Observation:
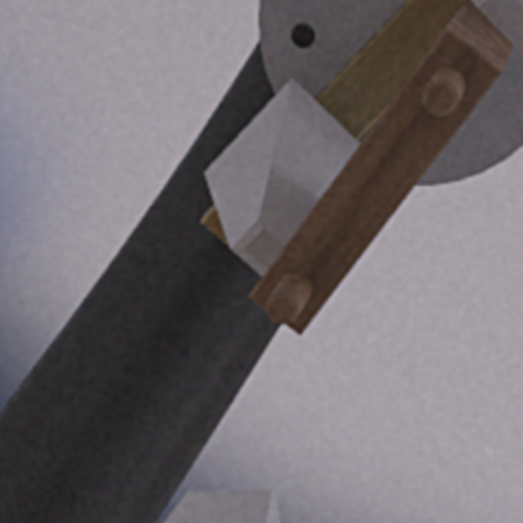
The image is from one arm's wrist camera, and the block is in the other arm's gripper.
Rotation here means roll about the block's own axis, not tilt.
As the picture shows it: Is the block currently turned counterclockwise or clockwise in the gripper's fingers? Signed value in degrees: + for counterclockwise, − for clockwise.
8
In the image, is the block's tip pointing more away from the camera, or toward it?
Toward
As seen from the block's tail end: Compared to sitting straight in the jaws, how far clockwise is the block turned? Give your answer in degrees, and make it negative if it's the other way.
8
